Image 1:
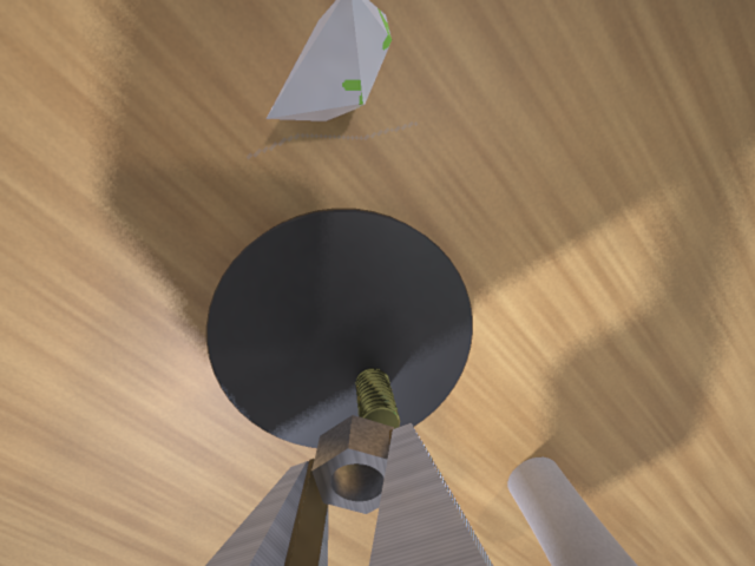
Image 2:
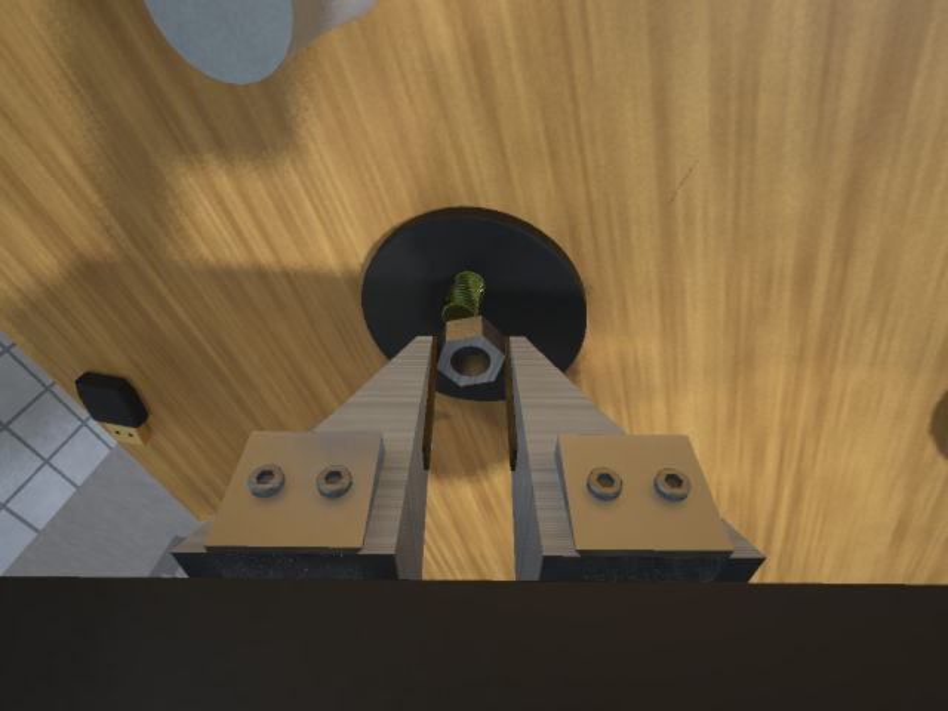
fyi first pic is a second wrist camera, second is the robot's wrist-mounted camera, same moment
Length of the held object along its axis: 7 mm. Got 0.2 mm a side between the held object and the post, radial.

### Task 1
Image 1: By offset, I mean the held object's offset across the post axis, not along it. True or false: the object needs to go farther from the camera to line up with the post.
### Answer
True
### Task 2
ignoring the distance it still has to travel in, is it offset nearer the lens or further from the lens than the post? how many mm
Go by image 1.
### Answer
nearer the lens, 1 mm
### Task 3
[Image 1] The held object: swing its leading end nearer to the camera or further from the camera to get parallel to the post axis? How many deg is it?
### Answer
3.3° further
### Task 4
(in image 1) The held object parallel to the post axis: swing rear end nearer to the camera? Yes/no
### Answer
yes
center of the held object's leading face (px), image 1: (360, 446)
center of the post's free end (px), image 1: (380, 425)
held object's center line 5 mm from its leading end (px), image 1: (358, 472)
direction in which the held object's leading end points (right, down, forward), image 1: [0.02, -0.37, 0.93]
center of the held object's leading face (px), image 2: (470, 340)
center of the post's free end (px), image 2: (458, 318)
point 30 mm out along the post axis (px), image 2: (427, 417)
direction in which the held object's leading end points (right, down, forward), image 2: [0.00, -0.65, 0.76]
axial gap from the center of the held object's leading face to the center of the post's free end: 5 mm
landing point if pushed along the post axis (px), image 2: (474, 327)
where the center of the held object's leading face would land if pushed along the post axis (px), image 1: (358, 425)
